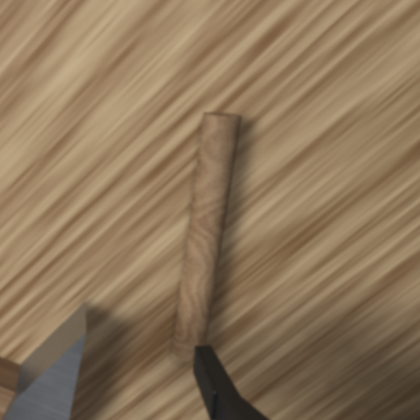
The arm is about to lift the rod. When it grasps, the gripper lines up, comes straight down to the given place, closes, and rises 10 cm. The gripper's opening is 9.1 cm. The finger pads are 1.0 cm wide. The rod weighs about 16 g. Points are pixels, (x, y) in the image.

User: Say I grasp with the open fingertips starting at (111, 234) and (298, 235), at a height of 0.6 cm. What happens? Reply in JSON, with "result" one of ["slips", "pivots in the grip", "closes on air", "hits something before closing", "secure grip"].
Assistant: {"result": "secure grip"}
